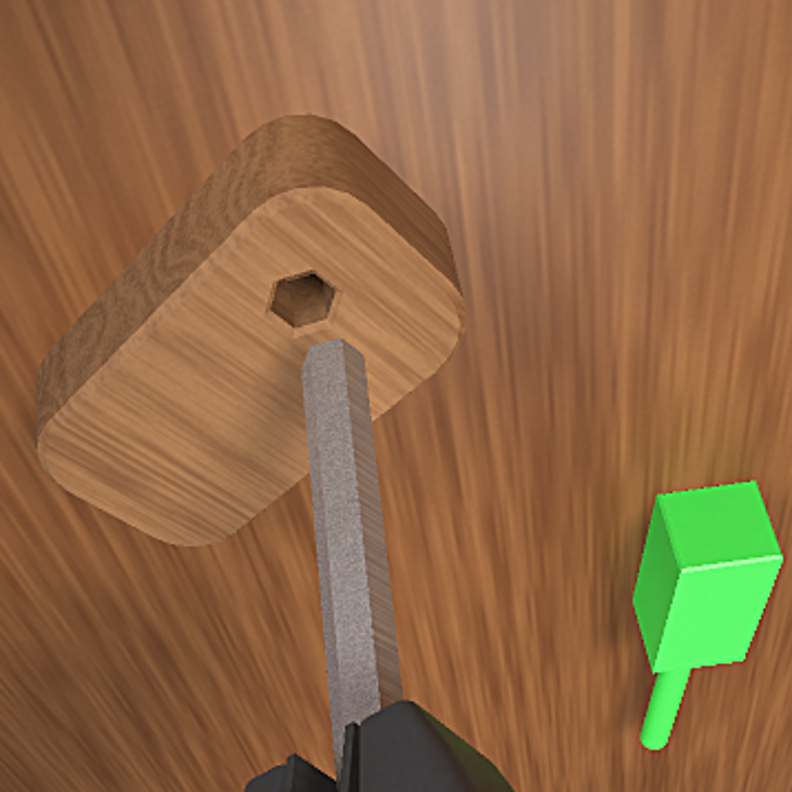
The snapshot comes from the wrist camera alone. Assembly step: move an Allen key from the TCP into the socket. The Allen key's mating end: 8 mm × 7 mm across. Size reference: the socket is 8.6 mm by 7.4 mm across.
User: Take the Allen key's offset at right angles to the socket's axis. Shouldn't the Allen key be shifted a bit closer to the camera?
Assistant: Yes
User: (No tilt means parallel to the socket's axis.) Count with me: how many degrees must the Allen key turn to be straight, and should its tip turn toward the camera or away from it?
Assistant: 2 degrees, away from the camera.
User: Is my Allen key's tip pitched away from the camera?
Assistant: No.
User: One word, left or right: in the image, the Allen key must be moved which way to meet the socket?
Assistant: left
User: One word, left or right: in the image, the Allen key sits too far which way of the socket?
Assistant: right
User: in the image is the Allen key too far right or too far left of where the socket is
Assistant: too far right
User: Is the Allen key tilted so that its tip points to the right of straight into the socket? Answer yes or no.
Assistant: yes
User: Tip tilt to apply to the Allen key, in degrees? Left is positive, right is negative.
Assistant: +2°
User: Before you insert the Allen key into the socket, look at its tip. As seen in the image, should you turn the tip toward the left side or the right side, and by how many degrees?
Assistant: The left side, 2 degrees
